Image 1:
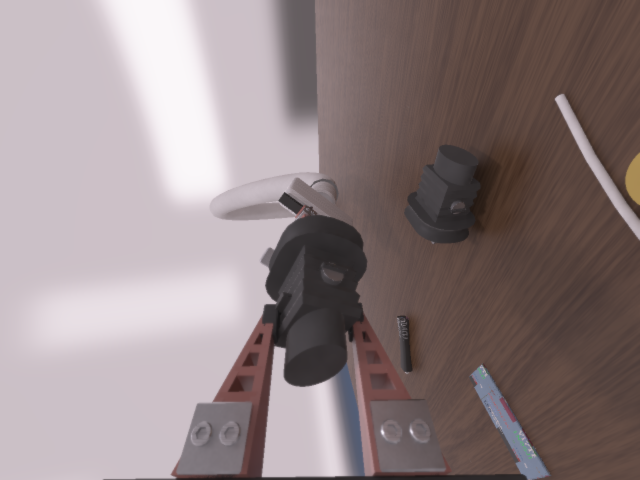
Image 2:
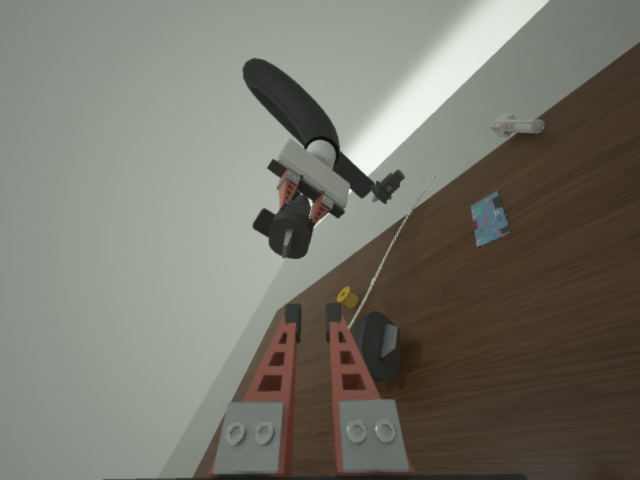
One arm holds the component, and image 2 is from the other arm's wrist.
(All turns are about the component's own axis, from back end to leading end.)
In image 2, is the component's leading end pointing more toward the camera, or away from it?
toward

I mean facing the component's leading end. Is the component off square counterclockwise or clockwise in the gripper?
counterclockwise
